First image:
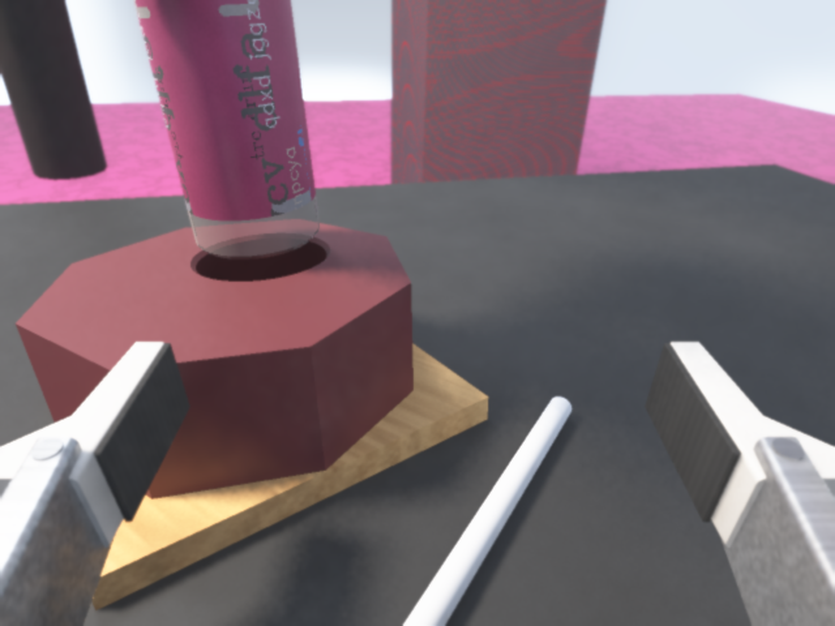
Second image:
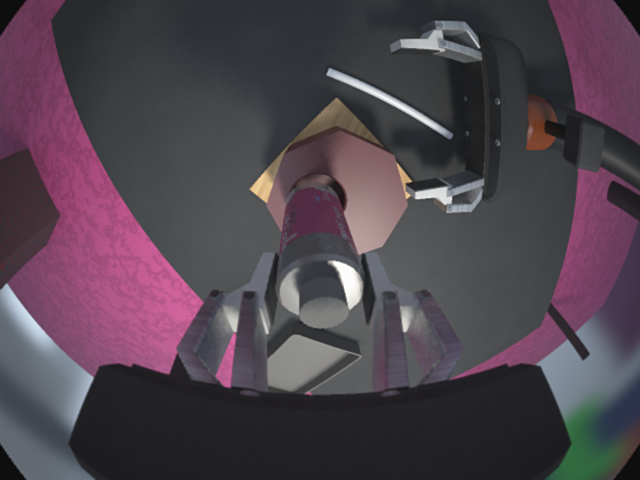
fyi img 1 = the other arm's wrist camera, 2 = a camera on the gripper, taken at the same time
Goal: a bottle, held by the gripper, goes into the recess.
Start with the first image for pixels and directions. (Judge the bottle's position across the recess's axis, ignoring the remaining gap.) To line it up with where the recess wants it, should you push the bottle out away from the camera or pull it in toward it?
Pull in
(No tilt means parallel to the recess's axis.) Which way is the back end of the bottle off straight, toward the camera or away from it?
Toward the camera, by 3.7°.
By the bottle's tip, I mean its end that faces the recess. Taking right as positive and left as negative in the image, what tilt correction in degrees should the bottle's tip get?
-1.9°
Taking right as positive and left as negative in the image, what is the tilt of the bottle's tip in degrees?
1.9°
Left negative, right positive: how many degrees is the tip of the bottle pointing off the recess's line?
1.9°
